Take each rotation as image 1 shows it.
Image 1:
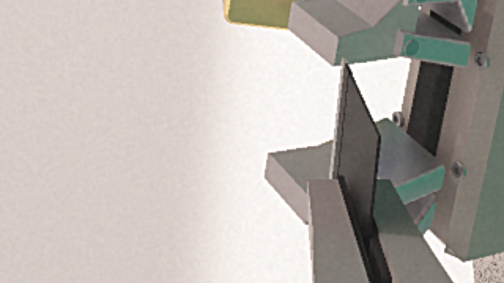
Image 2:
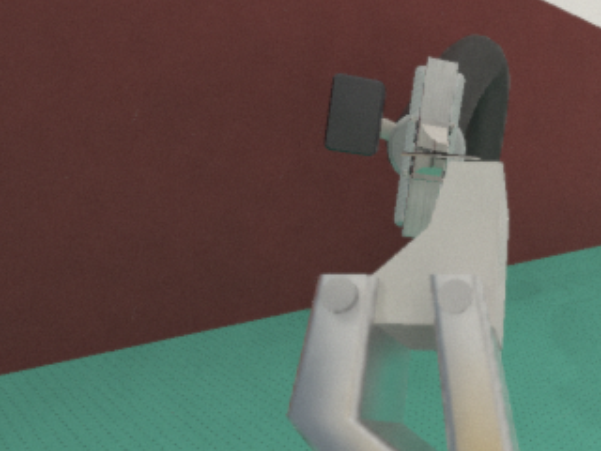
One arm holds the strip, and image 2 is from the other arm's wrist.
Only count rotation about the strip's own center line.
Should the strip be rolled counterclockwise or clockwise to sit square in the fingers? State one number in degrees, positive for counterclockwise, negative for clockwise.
6
